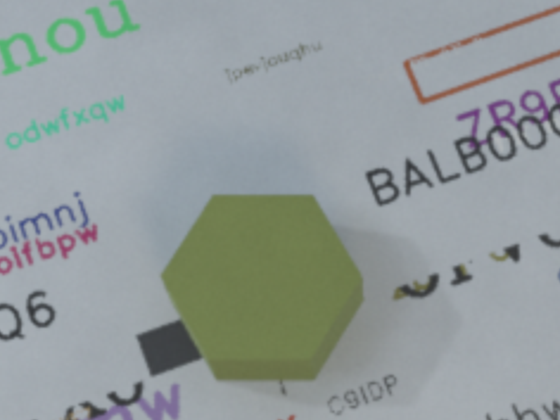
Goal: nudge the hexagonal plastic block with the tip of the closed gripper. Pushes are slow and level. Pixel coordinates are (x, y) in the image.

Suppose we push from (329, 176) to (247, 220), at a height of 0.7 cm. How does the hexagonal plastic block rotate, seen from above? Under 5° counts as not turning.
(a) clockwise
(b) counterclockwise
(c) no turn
b
